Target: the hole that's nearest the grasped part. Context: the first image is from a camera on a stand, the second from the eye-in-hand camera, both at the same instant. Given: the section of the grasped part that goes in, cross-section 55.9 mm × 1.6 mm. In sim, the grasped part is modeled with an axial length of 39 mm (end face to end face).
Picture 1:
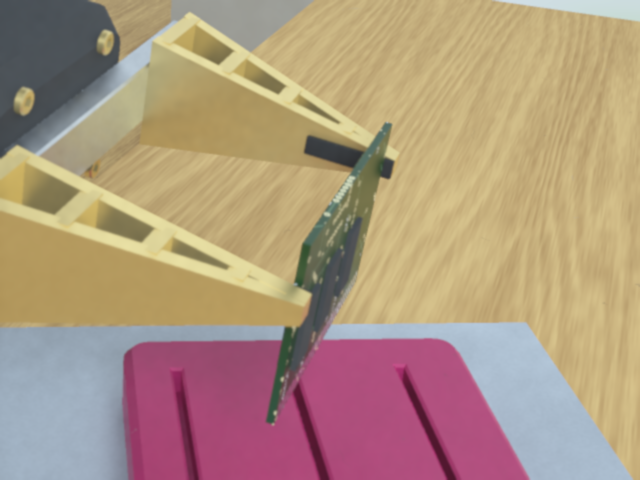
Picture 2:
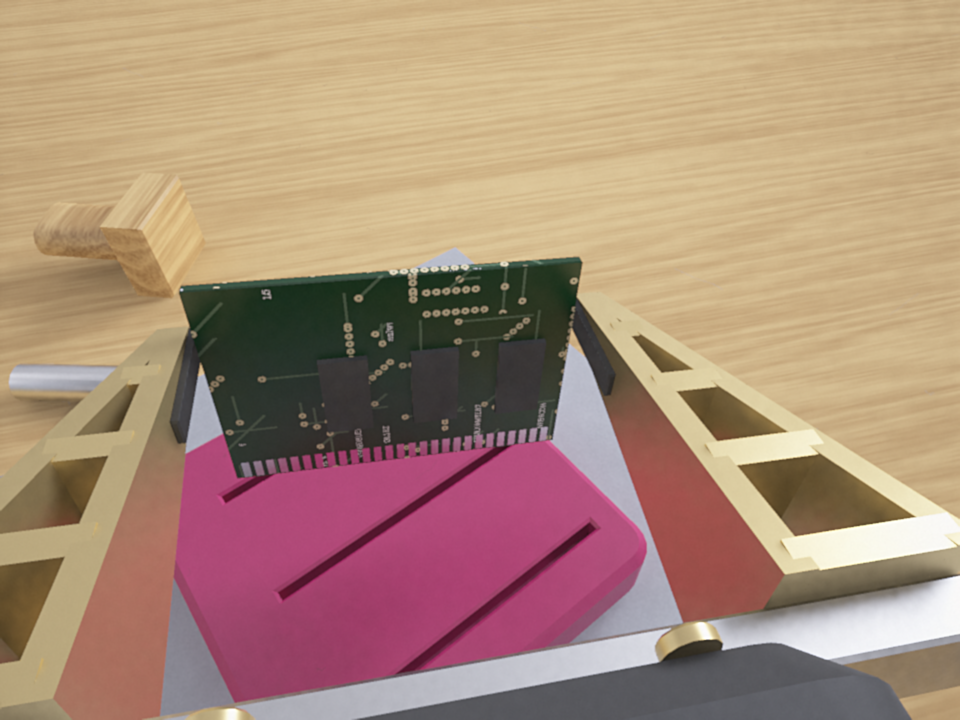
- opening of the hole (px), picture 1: x=311, y=434
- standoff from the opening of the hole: 21.6 mm
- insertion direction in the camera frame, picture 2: [0.01, 0.65, 0.76]
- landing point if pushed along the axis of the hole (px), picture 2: x=412, y=513
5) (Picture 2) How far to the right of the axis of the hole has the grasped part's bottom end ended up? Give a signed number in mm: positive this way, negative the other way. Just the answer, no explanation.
1.4
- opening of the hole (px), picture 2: x=404, y=511
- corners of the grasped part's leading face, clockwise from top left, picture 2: x=242, y=471, x=546, y=434, x=548, y=441, x=242, y=478
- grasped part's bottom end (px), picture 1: x=314, y=346
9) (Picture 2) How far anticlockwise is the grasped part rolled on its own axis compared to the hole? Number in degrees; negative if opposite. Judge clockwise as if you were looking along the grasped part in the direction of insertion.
-27
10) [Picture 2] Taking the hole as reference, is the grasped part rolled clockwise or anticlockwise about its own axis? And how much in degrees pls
clockwise, 27°
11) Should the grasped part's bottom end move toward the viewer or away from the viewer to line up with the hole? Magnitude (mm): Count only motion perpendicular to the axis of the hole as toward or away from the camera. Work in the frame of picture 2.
away, 1.0 mm
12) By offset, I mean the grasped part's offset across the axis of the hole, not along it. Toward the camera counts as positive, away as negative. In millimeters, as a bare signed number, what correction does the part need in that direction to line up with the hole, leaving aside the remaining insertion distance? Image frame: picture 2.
-1.0
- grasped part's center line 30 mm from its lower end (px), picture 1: x=342, y=218
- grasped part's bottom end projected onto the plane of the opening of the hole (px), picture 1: x=305, y=437
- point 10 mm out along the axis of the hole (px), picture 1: x=315, y=393
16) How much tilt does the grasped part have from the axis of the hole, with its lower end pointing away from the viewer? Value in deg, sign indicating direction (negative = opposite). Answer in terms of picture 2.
-7
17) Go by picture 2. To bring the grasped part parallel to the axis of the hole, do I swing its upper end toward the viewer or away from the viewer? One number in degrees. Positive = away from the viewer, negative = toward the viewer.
-7
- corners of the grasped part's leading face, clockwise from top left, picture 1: x=347, y=281, x=354, y=284, x=274, y=423, x=266, y=420
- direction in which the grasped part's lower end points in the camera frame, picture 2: [-0.04, 0.75, 0.66]
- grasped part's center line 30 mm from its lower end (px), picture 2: x=393, y=323
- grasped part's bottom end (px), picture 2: x=401, y=455
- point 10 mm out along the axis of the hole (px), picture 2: x=399, y=486
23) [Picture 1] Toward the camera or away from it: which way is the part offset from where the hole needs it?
Toward
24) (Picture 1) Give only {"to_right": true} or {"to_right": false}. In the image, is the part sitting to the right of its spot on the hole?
{"to_right": false}
